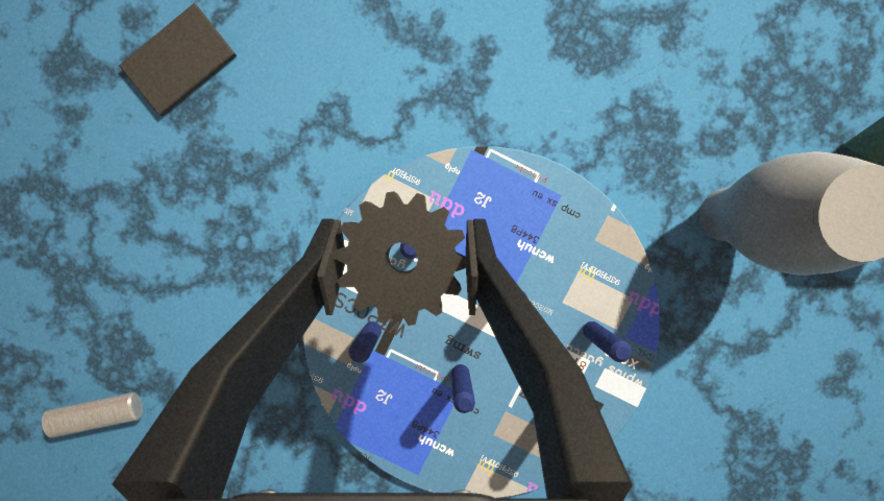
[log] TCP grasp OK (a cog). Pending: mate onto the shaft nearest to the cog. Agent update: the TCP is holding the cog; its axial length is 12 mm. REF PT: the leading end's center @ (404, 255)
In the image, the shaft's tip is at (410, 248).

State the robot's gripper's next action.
It's lined up and straight, so guide it straight on.
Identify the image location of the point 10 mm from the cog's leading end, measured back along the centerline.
(401, 258)
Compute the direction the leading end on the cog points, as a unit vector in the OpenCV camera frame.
[0.00, -0.07, 1.00]
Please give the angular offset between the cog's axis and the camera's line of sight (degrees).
7°
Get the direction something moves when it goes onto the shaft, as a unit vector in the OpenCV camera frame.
[0.00, -0.07, 1.00]
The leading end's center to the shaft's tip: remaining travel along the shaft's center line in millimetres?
Unclear when looking along the axis: about 34 to 56 mm. A side view would help.
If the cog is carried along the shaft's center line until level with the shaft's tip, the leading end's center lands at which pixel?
(411, 248)
